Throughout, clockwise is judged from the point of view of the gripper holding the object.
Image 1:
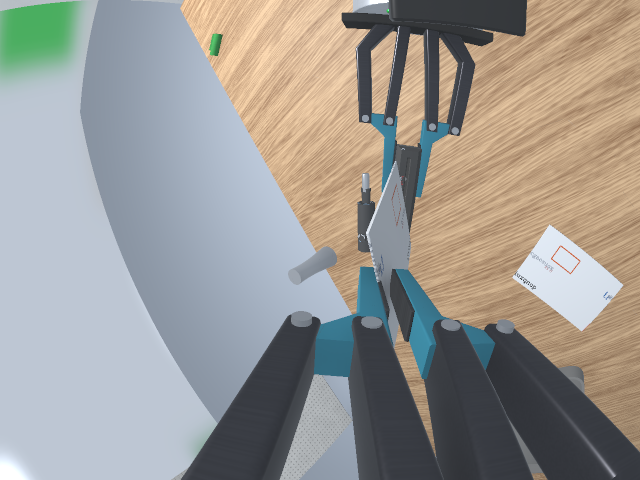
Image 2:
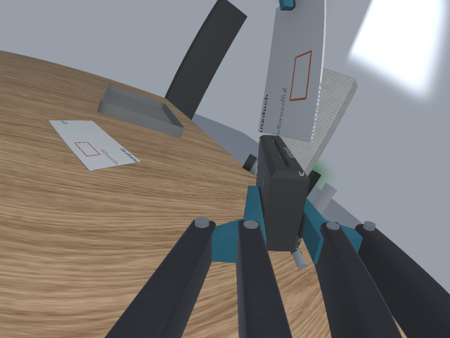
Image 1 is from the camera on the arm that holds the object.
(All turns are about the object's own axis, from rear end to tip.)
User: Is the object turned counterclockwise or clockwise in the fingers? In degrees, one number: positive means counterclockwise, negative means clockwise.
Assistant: +18.0
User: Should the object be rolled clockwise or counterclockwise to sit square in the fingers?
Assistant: Clockwise
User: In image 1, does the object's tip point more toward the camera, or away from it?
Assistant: Away
